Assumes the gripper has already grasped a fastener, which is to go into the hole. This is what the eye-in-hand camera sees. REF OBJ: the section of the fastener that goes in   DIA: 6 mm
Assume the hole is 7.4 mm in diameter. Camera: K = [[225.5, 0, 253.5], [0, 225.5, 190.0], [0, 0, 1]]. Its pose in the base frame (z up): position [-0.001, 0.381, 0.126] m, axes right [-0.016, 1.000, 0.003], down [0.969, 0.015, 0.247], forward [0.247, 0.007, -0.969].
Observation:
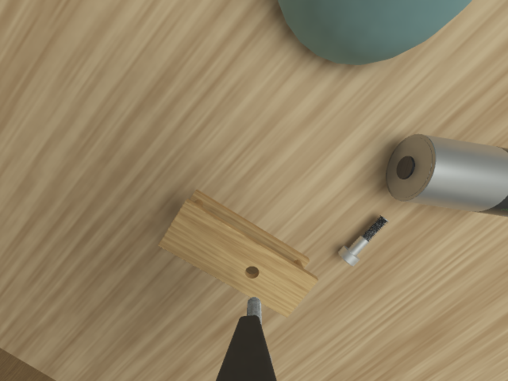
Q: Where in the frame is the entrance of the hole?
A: (252, 272)

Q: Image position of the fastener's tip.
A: (254, 302)

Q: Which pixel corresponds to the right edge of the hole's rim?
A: (259, 272)

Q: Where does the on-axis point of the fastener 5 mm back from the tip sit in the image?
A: (254, 310)

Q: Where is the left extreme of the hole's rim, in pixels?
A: (244, 272)

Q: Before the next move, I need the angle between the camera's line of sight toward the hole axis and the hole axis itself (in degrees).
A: 34

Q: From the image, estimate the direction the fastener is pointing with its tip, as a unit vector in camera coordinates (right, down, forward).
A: [0.01, -0.17, 0.98]

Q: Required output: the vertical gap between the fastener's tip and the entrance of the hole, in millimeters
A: 21.3

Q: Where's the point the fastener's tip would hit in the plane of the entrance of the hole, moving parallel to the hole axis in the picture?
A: (253, 272)

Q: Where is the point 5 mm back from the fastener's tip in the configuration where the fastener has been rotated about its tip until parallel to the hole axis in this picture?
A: (254, 311)

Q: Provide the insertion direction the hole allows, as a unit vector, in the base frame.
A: [0.00, 0.00, -1.00]

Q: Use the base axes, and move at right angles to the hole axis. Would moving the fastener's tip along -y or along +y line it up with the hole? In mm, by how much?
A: 1.0 mm -y

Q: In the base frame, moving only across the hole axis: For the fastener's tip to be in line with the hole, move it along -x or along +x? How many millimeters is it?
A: 0.3 mm -x

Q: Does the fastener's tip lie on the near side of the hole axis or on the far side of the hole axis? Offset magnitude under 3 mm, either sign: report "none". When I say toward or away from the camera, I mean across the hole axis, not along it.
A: none

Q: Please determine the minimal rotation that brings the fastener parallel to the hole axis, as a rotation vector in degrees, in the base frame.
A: [-1, 4, 0]
